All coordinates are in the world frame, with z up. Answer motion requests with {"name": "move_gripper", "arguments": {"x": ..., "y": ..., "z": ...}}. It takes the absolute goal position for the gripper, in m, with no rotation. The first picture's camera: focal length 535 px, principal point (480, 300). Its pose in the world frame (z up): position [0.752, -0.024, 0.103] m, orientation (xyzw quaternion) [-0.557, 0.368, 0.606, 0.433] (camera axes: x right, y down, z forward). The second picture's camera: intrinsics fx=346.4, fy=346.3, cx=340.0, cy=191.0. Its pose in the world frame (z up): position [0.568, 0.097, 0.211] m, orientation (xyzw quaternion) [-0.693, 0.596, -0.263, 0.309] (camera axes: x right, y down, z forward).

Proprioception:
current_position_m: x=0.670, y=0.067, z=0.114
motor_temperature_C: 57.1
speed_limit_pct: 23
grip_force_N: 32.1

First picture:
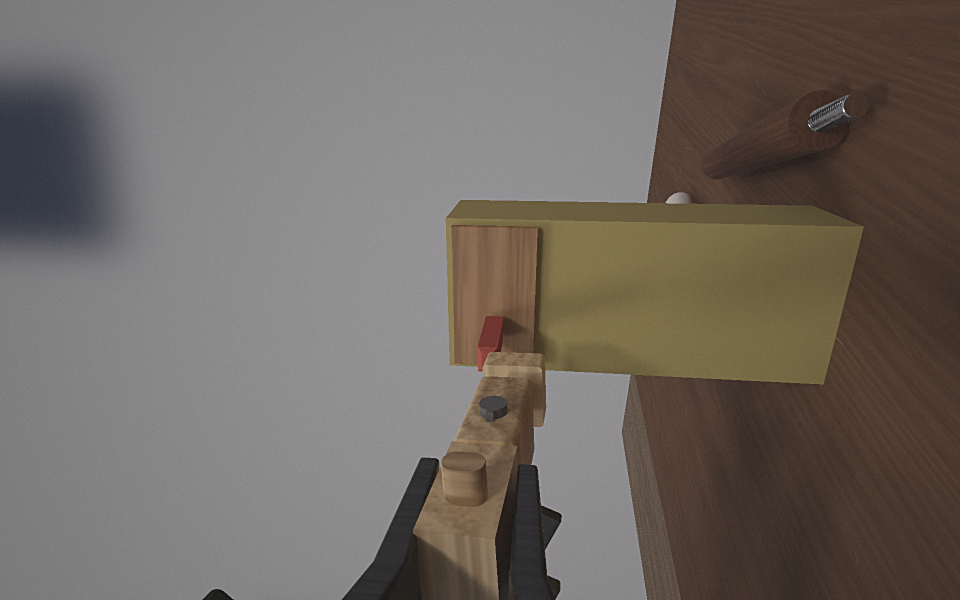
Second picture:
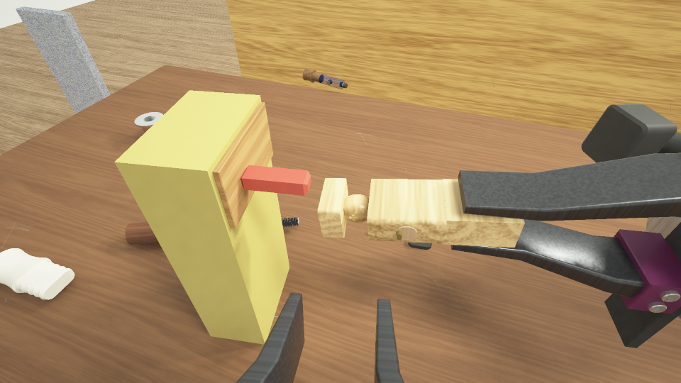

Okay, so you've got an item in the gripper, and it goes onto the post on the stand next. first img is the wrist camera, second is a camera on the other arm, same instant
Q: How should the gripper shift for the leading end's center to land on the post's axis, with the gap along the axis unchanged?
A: {"name": "move_gripper", "arguments": {"x": 0.673, "y": 0.067, "z": 0.124}}
